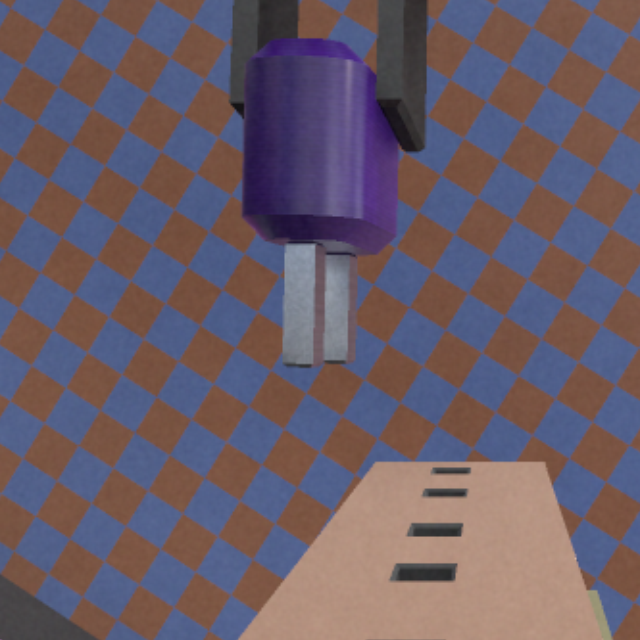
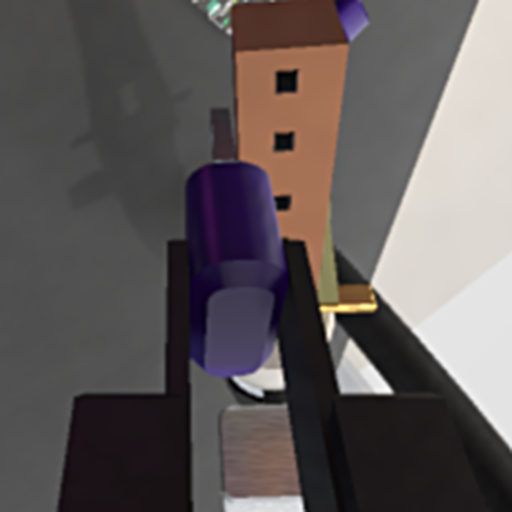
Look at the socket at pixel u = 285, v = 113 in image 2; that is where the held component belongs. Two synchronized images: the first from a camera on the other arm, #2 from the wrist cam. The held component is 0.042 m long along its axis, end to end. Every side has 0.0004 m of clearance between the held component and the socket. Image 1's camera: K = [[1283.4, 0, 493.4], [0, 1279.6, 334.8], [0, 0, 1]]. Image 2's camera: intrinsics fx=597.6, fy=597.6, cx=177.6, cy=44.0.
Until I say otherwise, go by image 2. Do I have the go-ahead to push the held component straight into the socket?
Not yet. Roll the held component 5° counterclockwise, as seen from its tail end. Move the held component 17.3 mm right and 7.5 mm farther from the camera. Then push it straight in.
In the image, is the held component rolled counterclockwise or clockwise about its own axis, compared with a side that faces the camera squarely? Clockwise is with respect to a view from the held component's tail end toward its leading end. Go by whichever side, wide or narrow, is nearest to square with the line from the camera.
Clockwise
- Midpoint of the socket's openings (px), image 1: (448, 481)
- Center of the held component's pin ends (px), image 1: (321, 365)
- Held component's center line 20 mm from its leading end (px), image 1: (325, 222)
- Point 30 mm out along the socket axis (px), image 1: (448, 259)
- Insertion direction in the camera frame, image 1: [0.00, 1.00, 0.02]
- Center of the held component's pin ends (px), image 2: (216, 150)
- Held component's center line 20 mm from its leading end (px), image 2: (224, 226)
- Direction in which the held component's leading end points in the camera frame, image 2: [-0.03, -0.63, 0.78]
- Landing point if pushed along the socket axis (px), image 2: (213, 101)
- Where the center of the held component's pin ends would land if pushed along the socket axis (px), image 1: (322, 475)
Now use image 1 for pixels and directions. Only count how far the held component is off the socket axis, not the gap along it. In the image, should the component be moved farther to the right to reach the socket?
Yes
